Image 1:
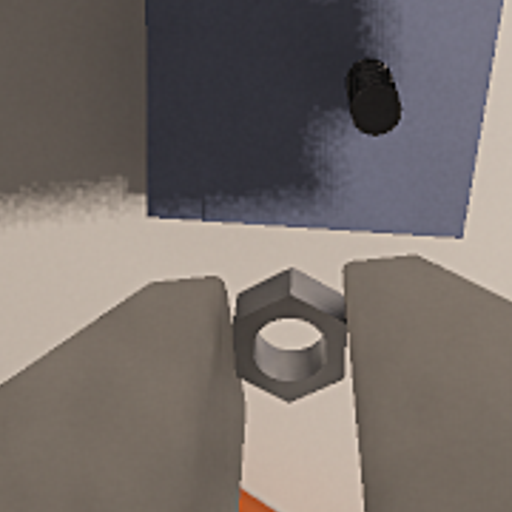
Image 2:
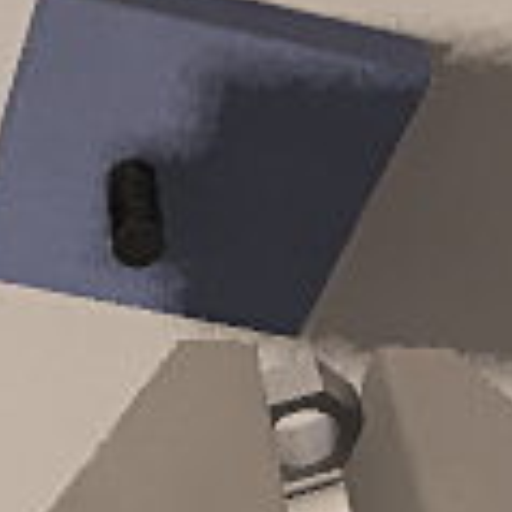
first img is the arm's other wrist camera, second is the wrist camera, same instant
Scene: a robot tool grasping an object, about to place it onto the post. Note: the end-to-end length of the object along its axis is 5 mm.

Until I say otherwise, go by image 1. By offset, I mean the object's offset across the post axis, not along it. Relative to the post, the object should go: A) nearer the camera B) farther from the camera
A

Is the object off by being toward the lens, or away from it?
Away from the lens, 8 mm.

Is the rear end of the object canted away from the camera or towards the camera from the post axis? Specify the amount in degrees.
Away, 2.9 degrees

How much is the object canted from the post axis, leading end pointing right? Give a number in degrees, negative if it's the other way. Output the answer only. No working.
1.8

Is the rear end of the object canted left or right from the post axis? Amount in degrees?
Left, 1.8 degrees

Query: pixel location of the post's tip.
(376, 111)

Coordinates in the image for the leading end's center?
(291, 320)

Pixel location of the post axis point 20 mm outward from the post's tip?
(390, 171)

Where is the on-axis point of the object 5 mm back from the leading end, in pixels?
(289, 350)

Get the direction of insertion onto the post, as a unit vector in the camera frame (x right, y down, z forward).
[0.00, -0.53, 0.85]

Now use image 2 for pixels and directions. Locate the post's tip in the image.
(138, 247)

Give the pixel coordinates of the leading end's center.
(292, 401)

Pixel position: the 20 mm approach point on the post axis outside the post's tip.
(152, 371)

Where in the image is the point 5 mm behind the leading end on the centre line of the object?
(302, 438)

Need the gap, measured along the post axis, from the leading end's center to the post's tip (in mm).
33 mm

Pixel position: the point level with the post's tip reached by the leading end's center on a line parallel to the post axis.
(249, 187)

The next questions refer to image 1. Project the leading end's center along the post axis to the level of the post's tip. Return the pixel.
(292, 190)
